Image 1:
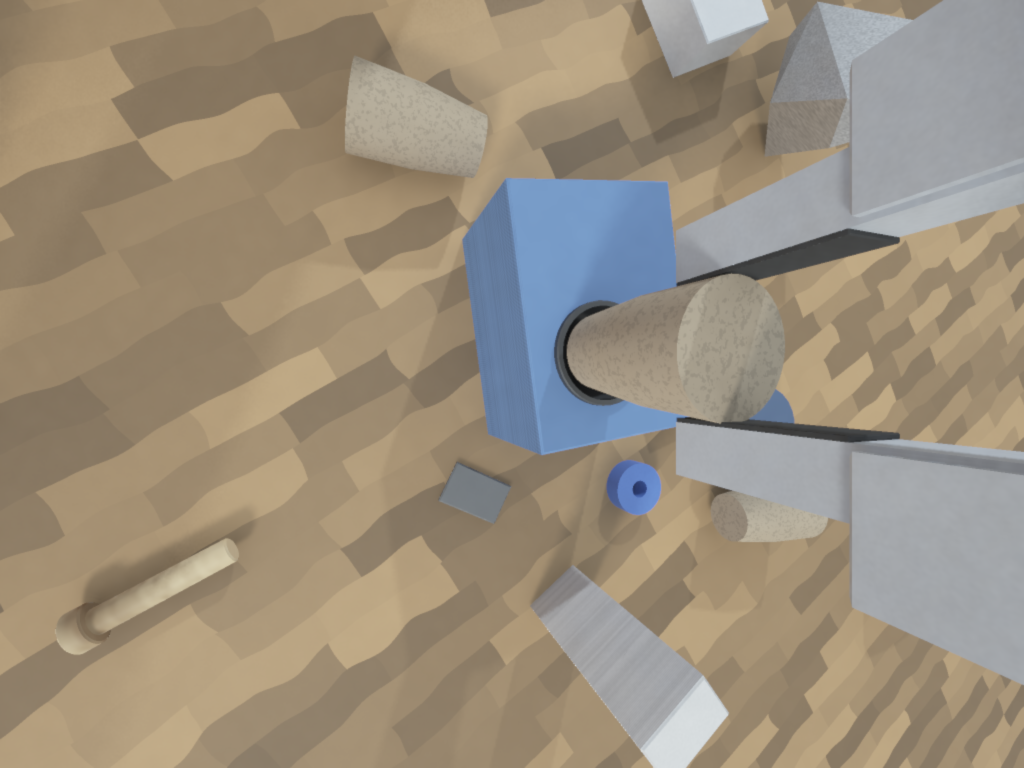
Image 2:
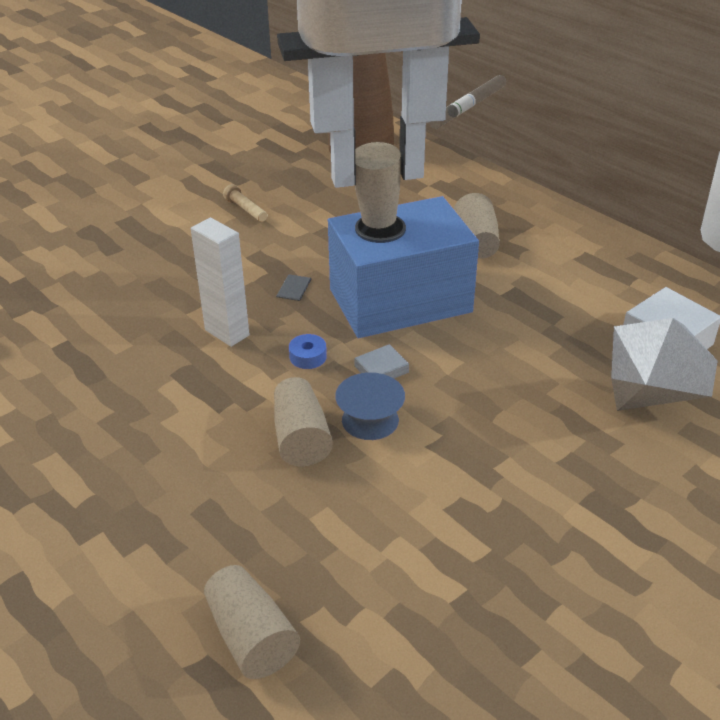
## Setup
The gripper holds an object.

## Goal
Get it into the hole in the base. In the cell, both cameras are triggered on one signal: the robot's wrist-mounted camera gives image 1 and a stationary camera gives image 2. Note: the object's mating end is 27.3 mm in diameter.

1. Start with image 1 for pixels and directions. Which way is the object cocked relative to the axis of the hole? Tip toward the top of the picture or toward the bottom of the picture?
Up

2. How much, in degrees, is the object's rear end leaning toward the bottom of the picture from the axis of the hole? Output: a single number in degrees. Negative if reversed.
4

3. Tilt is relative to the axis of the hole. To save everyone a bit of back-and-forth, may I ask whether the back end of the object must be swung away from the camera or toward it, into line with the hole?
Toward

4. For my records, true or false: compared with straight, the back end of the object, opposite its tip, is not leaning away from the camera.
False

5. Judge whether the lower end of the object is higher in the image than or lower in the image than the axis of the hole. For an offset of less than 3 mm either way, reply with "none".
none

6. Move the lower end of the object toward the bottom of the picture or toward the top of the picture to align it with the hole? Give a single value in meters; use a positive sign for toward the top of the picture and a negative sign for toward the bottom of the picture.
-0.001

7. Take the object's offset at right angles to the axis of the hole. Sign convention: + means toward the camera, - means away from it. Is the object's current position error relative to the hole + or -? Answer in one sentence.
The error is +.

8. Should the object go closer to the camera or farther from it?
Farther

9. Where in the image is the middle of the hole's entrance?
(605, 352)

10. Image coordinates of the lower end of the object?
(599, 351)

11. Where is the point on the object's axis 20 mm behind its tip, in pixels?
(646, 351)

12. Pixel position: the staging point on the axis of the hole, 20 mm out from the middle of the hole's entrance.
(647, 347)

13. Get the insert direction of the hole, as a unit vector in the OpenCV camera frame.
[-0.33, 0.00, 0.94]

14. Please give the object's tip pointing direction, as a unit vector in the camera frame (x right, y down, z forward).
[-0.39, -0.06, 0.92]

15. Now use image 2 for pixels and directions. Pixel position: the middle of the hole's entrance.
(380, 225)

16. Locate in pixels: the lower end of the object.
(379, 217)

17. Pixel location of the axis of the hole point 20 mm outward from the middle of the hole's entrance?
(380, 197)

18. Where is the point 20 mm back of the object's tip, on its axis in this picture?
(377, 191)

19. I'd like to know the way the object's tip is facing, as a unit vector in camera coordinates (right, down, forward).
[0.05, 0.71, 0.70]

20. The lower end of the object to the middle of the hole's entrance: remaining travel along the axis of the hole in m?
0.003 m

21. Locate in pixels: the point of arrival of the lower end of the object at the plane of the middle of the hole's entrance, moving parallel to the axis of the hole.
(379, 222)

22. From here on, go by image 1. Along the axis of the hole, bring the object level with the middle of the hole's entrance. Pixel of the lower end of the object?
(593, 352)

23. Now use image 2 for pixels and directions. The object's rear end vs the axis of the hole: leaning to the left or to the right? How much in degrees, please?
Left, 3°

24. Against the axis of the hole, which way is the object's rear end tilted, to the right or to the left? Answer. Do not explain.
Left
